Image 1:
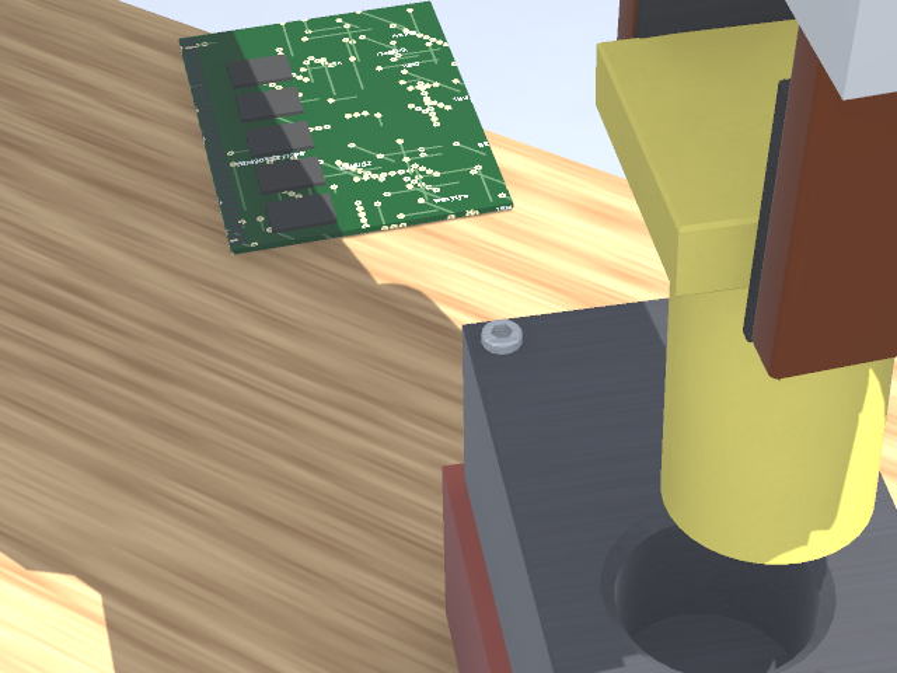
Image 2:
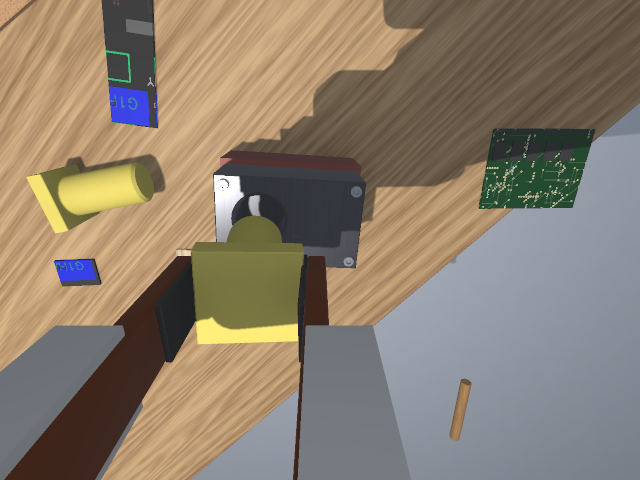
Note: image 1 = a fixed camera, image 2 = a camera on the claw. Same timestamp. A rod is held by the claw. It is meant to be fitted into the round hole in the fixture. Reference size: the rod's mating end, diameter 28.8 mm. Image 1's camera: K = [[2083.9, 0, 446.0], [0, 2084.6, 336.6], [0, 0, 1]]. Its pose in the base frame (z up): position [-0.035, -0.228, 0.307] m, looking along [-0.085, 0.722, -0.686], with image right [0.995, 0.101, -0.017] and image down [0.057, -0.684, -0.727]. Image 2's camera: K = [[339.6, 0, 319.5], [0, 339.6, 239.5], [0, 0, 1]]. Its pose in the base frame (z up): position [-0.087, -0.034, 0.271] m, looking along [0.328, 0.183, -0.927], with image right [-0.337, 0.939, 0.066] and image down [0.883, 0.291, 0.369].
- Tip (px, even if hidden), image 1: (766, 498)
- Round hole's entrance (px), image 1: (717, 588)
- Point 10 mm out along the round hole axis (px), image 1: (723, 541)
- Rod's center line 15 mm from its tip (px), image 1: (773, 416)
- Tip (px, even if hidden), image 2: (255, 239)
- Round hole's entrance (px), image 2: (259, 220)
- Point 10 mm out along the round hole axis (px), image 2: (257, 225)
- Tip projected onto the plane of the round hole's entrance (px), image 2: (258, 228)
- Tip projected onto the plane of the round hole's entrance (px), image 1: (754, 585)

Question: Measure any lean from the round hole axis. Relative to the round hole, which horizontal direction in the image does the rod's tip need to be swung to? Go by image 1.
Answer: Left

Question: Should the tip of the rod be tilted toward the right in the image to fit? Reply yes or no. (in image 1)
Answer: no

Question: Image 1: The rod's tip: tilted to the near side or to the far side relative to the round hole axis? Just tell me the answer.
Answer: Near side

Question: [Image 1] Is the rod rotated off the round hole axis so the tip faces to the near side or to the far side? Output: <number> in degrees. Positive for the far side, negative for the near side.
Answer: -3.8

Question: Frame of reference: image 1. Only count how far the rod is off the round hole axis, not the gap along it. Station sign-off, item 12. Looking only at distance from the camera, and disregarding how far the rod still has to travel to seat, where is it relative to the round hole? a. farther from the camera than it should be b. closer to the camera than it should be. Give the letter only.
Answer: a

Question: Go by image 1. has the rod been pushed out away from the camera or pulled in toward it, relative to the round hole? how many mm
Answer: pushed out away from the camera, 1 mm

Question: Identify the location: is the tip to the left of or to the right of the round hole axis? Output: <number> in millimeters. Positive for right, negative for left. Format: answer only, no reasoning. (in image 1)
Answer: +5

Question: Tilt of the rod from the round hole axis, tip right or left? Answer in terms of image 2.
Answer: Left
